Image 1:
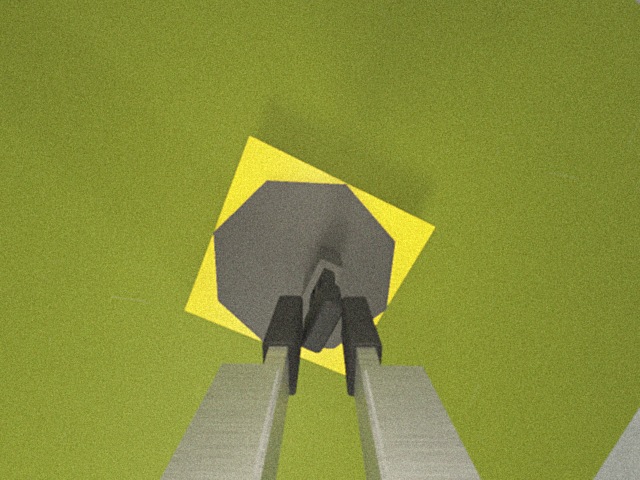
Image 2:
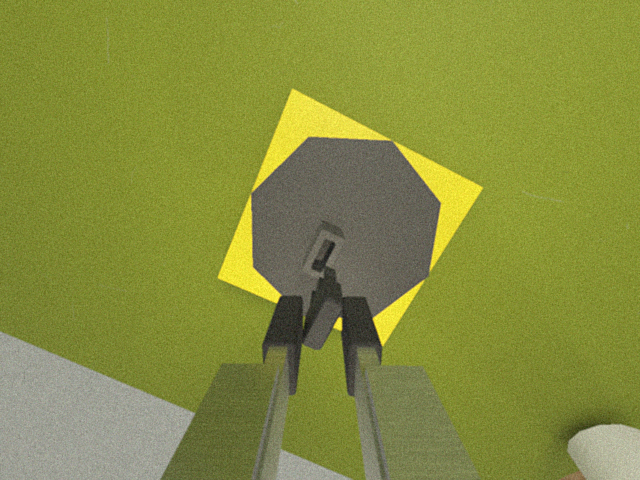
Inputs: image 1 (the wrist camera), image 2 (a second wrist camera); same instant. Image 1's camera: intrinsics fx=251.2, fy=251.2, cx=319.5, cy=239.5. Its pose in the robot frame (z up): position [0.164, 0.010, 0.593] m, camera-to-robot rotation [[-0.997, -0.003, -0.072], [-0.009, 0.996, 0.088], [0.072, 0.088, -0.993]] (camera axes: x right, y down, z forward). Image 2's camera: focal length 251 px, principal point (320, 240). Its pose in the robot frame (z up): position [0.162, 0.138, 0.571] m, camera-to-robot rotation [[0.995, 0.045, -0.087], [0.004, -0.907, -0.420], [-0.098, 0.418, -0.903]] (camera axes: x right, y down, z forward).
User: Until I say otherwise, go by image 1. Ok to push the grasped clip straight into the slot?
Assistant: Not yet. Move the grasped clip 10 mm away from the viewer. Then slide it straight in.
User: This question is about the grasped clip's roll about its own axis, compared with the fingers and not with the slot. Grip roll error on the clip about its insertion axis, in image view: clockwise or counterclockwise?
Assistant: clockwise
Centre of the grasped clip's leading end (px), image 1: (321, 283)
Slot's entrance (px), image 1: (322, 284)
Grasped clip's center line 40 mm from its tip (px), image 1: (322, 320)
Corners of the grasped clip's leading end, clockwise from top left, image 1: (323, 267), (334, 272), (320, 299), (310, 294)
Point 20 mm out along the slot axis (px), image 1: (322, 298)
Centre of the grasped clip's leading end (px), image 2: (323, 281)
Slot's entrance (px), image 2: (323, 256)
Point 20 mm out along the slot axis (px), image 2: (322, 266)
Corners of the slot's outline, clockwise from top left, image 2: (325, 238), (336, 243), (321, 273), (310, 268)
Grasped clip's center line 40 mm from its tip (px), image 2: (322, 317)
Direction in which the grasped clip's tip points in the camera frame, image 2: [0.02, -0.25, 0.97]
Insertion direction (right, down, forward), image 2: [0.02, -0.26, 0.97]
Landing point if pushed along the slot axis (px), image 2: (323, 269)
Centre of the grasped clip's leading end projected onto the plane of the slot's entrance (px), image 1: (322, 271)
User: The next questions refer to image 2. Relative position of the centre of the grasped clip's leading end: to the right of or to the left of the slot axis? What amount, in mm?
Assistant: 0 mm
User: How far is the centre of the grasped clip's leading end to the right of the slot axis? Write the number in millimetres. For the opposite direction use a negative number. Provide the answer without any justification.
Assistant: 0
